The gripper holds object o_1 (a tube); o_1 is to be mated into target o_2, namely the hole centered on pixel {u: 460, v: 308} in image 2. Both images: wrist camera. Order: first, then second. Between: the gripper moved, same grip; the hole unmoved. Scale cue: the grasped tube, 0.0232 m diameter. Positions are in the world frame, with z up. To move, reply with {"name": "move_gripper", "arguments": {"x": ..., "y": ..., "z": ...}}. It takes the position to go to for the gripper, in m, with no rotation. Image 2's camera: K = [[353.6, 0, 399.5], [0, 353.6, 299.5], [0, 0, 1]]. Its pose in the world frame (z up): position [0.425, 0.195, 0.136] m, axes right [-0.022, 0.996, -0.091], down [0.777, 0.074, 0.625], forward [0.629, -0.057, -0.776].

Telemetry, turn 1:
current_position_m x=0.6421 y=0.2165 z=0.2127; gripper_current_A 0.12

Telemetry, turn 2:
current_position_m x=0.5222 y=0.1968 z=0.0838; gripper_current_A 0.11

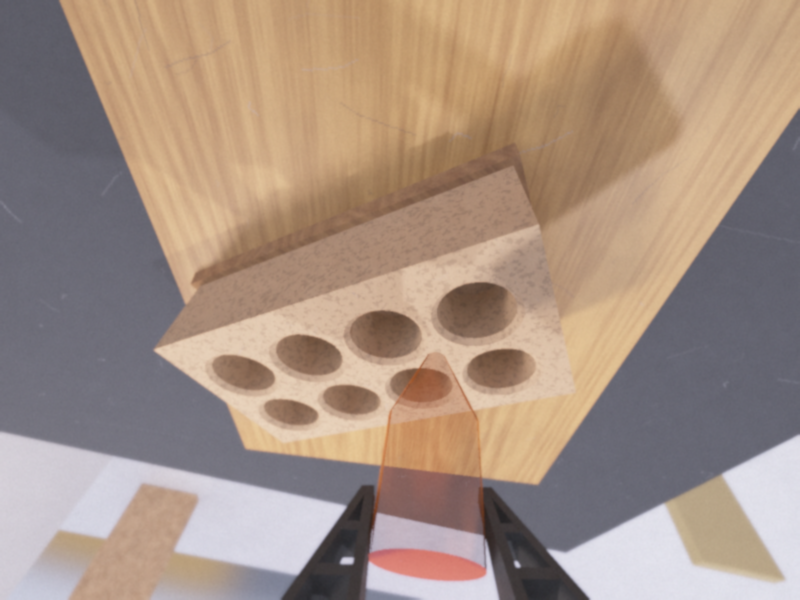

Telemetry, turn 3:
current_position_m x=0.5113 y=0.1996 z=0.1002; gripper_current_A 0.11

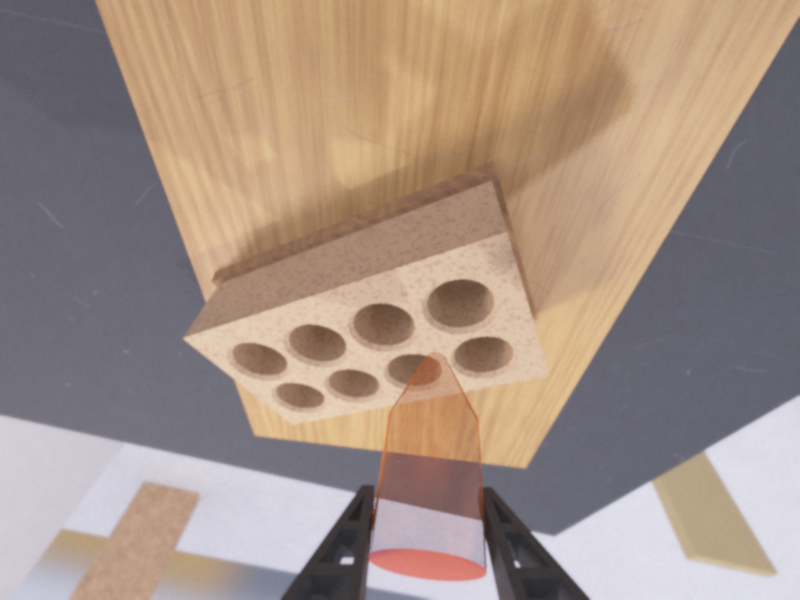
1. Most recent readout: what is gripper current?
0.11 A
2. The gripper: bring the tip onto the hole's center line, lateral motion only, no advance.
{"name": "move_gripper", "arguments": {"x": 0.5132, "y": 0.2088, "z": 0.0998}}
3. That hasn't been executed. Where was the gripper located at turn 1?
x=0.6421 y=0.2165 z=0.2127
